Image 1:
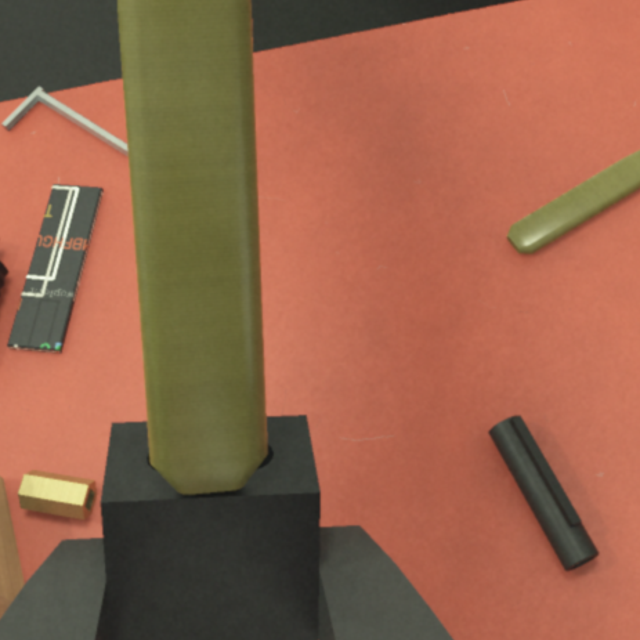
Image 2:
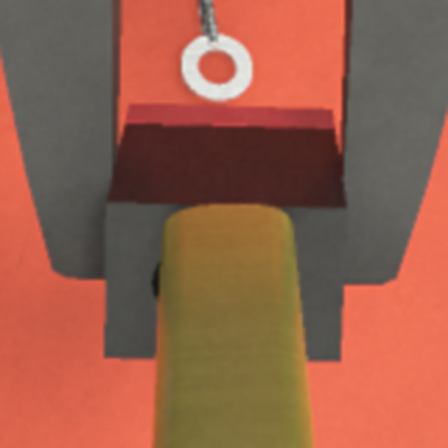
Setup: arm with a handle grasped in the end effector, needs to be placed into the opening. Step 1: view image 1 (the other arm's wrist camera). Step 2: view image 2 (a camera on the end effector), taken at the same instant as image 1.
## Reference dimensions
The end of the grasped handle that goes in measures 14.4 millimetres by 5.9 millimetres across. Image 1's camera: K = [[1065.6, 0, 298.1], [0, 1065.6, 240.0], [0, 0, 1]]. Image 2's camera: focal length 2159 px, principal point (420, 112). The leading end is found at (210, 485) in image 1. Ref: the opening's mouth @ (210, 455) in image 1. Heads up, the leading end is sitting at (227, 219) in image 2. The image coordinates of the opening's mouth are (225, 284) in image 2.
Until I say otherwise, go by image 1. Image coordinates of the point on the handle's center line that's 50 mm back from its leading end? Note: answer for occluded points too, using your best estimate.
(188, 78)
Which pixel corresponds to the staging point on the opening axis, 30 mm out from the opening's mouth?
(204, 242)
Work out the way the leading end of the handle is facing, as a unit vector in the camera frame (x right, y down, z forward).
[0.03, 0.96, 0.28]
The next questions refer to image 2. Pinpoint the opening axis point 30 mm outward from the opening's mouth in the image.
(221, 380)
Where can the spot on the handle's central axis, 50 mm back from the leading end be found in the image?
(233, 431)
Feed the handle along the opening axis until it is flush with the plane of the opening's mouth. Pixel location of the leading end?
(227, 216)
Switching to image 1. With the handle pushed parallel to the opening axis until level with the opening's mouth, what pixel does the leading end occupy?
(211, 491)
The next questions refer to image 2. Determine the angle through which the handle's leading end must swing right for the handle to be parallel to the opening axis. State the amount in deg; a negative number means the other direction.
1
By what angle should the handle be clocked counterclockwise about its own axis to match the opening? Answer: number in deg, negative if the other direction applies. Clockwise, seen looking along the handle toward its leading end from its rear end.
-3
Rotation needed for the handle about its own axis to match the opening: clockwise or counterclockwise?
clockwise
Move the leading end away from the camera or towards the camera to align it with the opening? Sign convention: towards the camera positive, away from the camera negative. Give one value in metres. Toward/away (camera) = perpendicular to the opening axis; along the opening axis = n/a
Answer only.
-0.008
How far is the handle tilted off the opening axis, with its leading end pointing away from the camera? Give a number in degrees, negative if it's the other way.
-5
